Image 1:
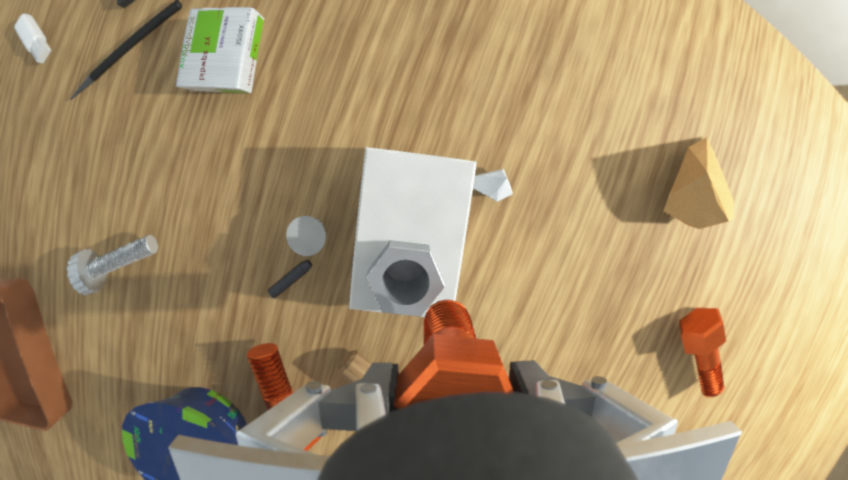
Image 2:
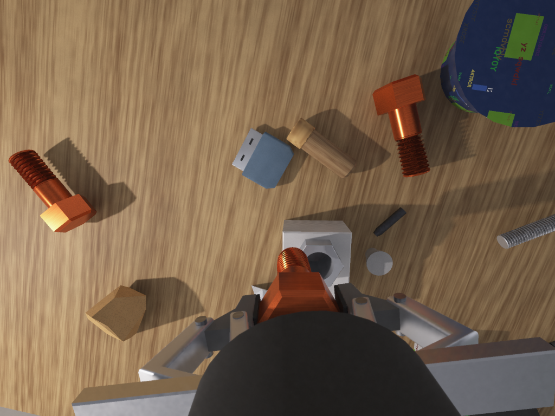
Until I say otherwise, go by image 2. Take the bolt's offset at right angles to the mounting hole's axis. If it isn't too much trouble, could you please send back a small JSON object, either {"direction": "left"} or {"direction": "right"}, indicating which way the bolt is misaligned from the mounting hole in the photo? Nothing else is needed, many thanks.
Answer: {"direction": "left"}

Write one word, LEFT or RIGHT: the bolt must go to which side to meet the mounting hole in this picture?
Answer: RIGHT

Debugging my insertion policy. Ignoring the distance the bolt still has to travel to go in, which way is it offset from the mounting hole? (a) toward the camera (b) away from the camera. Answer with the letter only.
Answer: a

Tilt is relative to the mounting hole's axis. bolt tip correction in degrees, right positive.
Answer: 3

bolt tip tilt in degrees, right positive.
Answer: -3

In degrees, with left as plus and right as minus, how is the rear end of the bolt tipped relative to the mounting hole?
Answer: -3°
